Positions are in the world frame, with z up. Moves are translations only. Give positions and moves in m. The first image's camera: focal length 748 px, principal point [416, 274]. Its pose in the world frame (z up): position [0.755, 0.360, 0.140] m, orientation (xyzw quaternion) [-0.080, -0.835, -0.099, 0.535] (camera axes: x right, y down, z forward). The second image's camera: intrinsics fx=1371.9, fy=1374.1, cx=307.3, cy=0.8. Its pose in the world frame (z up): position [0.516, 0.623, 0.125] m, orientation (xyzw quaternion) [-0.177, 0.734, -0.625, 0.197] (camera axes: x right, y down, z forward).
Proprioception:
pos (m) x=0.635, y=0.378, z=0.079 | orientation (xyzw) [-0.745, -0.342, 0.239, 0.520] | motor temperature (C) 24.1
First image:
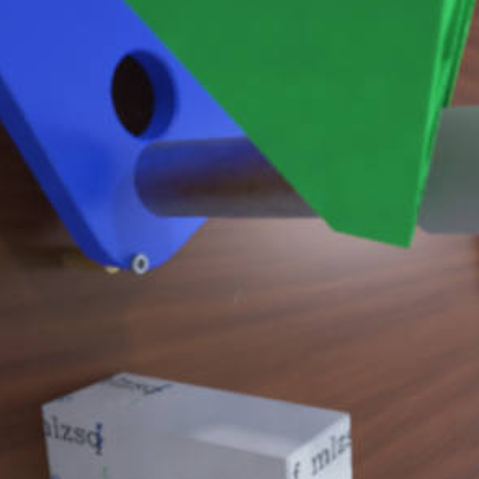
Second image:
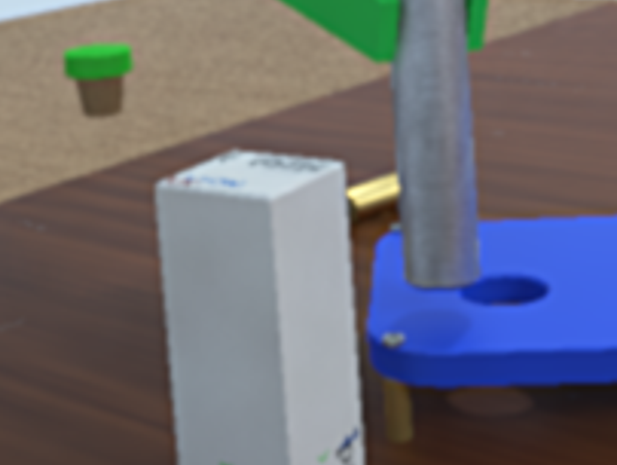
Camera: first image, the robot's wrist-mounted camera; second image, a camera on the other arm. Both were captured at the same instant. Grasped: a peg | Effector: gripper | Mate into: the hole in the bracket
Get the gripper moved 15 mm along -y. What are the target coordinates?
x=0.635, y=0.363, z=0.079
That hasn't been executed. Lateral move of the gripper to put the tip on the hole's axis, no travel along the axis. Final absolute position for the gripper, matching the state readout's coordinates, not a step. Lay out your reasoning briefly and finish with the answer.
Now at x=0.635, y=0.378, z=0.079
Move by x=-0.006, y=-0.017, z=0.000
x: 0.635 - 0.006 = 0.629
y: 0.378 - 0.017 = 0.361
z: 0.079 + 0.000 = 0.079
So: x=0.629, y=0.361, z=0.079
